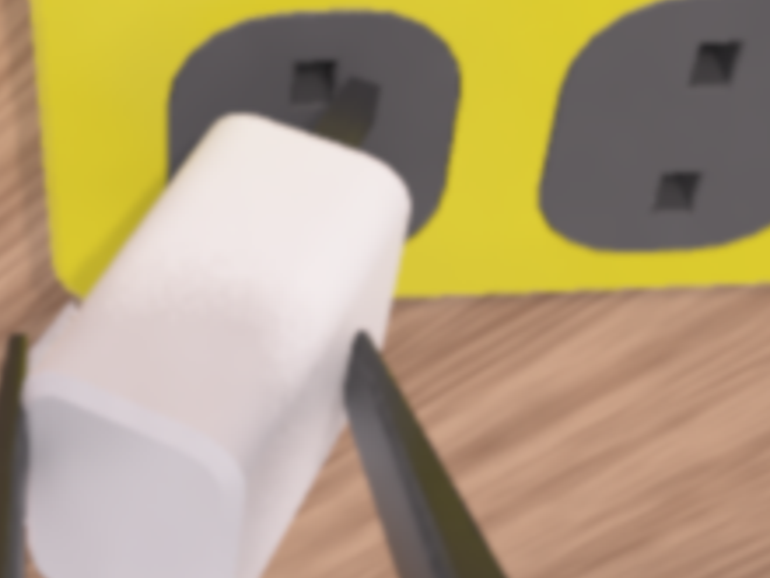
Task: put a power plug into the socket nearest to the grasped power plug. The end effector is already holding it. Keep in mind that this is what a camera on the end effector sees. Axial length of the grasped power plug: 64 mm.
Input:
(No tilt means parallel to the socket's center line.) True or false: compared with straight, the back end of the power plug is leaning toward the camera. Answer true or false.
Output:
true
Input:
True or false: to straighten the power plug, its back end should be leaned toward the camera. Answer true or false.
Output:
false
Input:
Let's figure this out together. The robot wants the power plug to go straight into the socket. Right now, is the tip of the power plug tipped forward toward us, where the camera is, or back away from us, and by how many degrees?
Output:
Back away from us, 8.2 degrees.
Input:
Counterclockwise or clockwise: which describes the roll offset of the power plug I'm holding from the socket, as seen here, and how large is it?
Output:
Clockwise, 2.7°.
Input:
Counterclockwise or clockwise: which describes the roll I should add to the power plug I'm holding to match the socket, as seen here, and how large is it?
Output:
Counterclockwise, 2.7°.
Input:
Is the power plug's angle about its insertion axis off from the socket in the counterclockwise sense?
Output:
No.
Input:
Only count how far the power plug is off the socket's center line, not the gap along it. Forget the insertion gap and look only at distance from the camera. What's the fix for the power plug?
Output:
Move it toward the camera.
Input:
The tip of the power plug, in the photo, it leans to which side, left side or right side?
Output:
right
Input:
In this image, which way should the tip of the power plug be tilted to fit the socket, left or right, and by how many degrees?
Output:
Left, 28.4 degrees
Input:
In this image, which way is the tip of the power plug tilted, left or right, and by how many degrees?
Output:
Right, 28.4 degrees
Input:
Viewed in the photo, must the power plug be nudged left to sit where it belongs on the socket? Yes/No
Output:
Yes
